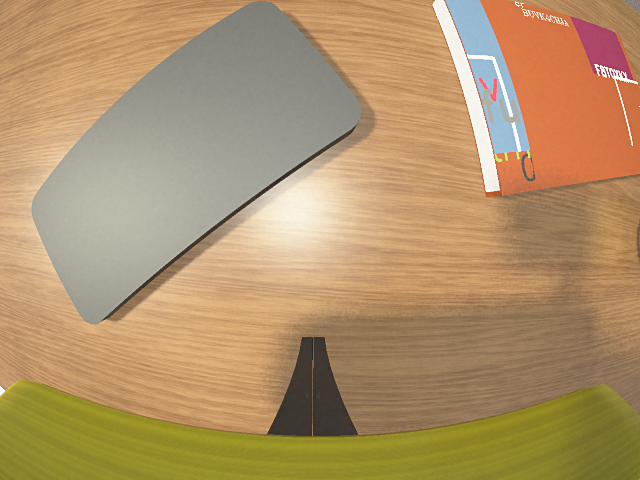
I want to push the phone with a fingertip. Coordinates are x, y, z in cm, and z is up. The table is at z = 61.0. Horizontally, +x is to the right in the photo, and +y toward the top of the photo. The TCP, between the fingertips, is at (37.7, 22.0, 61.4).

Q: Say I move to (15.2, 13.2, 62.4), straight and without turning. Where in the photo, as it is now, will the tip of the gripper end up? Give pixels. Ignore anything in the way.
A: (5, 417)

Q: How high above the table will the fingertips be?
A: 1.4 cm

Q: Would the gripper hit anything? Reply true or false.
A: false

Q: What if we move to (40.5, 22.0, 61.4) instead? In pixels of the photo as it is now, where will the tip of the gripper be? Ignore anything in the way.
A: (383, 341)

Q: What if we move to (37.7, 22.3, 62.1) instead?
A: (313, 341)

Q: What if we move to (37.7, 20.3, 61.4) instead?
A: (313, 380)

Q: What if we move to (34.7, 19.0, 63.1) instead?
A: (235, 425)
